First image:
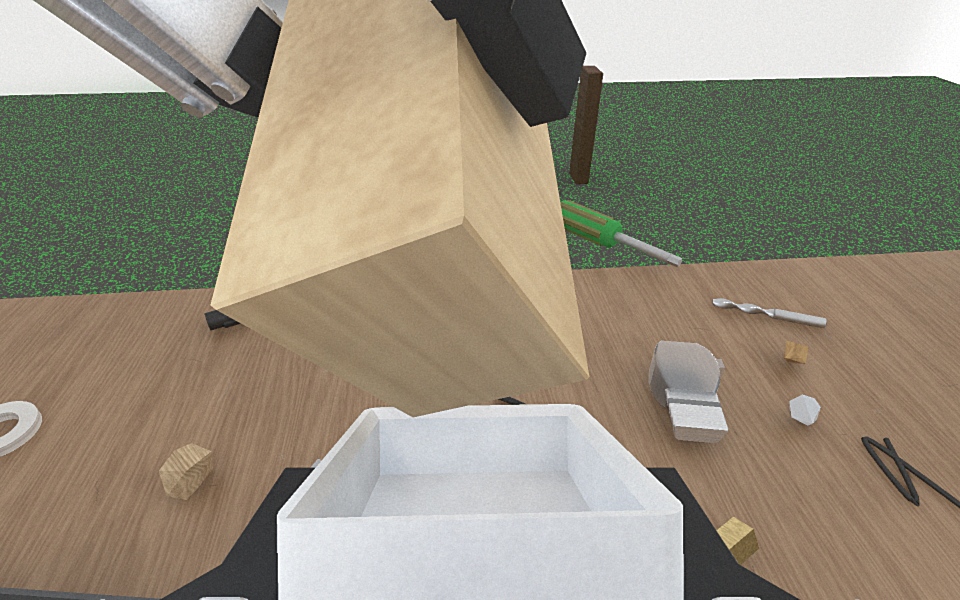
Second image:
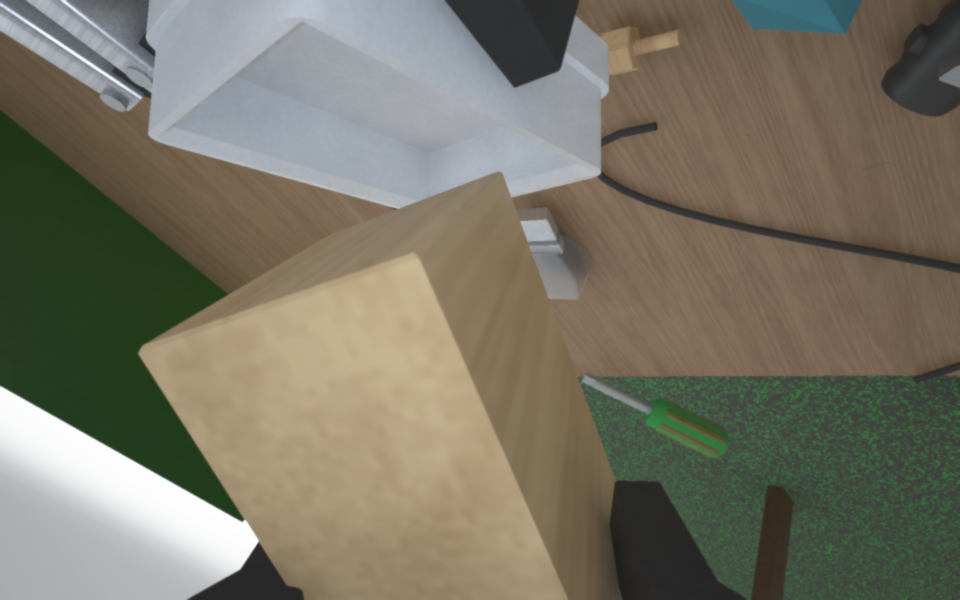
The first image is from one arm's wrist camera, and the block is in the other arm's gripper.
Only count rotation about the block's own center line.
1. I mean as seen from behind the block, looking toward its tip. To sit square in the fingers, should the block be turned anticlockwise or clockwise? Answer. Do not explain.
clockwise
